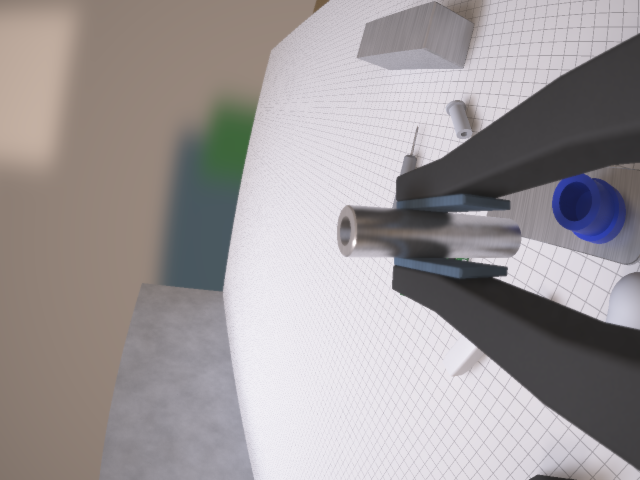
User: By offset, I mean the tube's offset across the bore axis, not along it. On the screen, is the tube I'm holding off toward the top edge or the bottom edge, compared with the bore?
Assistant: bottom
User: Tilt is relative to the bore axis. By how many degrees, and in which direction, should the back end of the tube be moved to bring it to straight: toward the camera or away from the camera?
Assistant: 3°, toward the camera
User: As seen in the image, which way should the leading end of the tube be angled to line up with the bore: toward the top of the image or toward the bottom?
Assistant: bottom
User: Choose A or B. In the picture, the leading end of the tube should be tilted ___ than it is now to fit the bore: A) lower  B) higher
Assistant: A
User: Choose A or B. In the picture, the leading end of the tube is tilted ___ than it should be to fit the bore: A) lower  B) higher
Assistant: B
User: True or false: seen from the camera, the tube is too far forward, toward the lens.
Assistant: False
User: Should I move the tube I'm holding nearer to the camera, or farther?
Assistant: I should move it nearer.
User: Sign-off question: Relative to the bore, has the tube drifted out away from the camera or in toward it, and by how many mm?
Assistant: Out away from the camera, 11.6 mm
